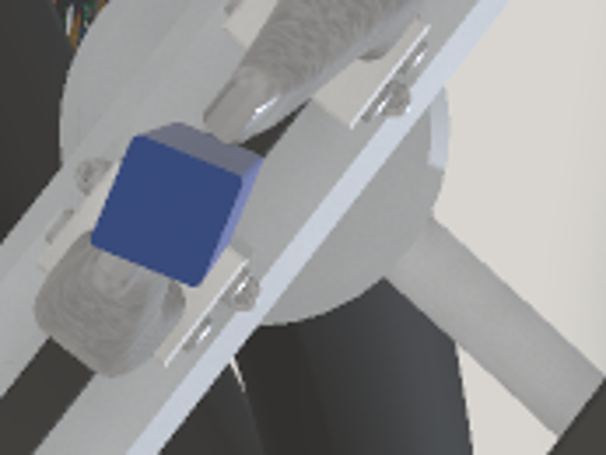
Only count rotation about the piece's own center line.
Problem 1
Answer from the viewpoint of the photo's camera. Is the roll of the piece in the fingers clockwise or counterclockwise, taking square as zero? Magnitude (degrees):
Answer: 15.7 degrees counterclockwise
